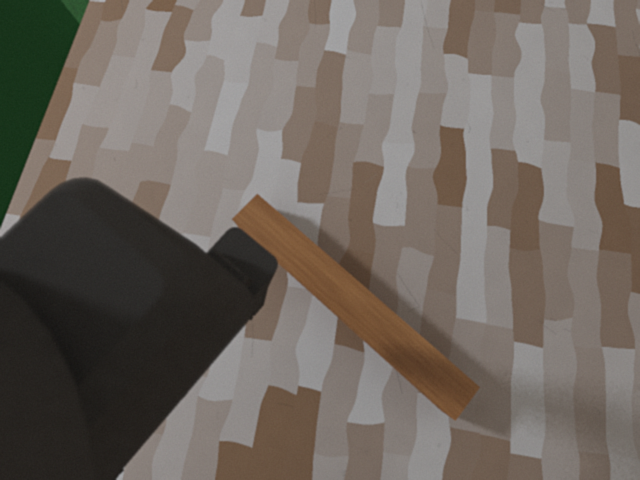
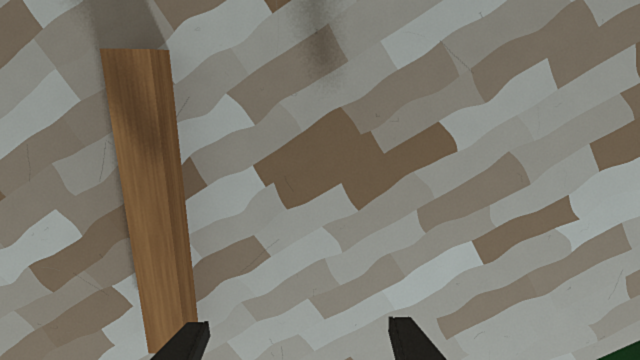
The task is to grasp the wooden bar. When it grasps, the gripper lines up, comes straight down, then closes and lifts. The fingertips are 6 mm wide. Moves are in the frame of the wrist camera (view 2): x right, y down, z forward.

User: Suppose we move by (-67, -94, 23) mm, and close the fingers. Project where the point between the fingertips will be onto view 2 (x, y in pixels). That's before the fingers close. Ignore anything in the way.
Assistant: (138, 75)

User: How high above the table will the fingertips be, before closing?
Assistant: 3 mm

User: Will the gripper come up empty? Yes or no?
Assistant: No

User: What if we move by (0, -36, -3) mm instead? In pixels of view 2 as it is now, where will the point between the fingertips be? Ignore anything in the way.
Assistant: (298, 222)

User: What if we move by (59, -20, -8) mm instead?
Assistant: (477, 273)

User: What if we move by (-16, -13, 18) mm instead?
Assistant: (260, 274)

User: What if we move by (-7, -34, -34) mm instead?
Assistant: (264, 244)
